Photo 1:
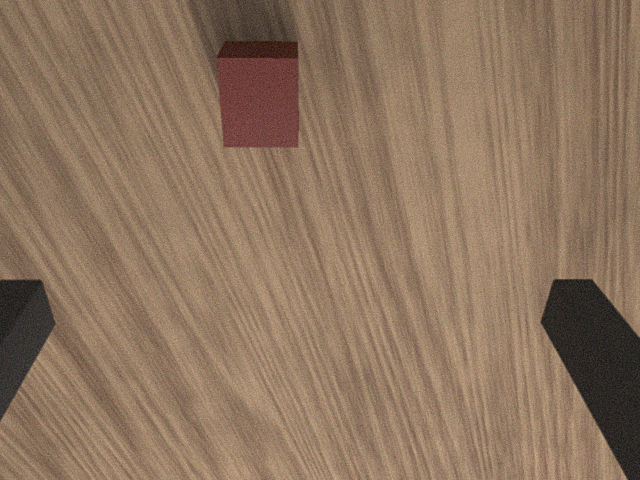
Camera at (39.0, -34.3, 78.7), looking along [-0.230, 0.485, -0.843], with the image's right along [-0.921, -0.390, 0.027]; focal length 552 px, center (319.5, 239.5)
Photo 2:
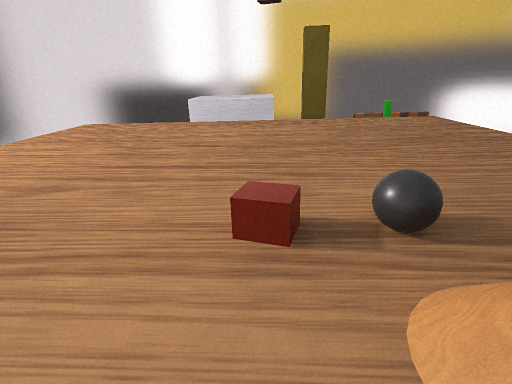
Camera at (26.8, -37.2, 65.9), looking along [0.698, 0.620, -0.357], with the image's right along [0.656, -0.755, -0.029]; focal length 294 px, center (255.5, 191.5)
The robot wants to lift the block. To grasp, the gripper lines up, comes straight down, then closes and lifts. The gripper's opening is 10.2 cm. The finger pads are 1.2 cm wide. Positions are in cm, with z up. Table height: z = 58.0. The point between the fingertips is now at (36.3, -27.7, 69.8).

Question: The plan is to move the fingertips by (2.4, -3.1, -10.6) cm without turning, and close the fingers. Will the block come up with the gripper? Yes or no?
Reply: No

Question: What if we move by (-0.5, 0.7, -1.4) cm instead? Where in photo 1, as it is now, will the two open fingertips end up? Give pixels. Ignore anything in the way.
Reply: (90, 290) and (524, 289)

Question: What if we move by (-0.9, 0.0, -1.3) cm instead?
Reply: (112, 277) and (557, 277)

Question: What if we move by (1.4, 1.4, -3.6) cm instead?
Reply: (37, 239) and (420, 240)

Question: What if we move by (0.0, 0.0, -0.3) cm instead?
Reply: (54, 294) and (541, 293)
